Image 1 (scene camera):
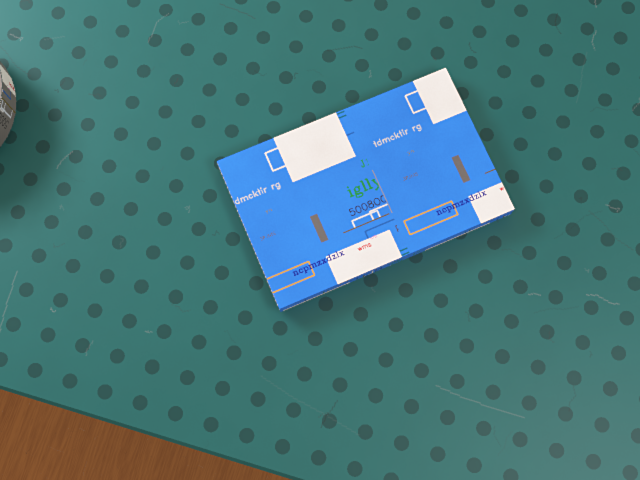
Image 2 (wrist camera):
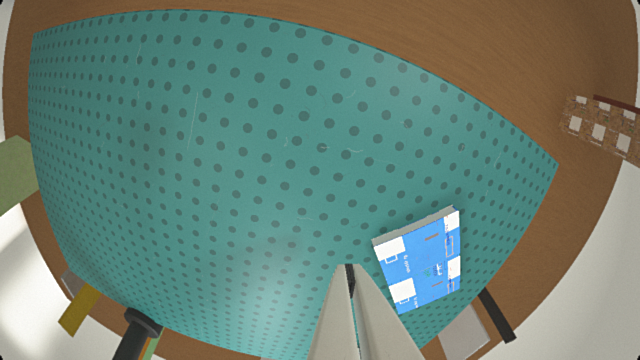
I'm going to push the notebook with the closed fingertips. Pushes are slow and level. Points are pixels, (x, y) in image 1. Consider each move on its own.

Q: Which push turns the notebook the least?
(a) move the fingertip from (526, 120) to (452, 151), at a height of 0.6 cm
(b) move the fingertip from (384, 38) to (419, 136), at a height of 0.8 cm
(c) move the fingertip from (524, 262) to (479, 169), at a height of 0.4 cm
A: (a)

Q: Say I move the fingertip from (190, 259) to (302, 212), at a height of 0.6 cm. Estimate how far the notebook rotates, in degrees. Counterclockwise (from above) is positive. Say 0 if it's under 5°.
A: 0

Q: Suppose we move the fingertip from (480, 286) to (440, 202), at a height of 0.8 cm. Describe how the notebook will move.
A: It slides, and turns counterclockwise by about 15° (seen from above).
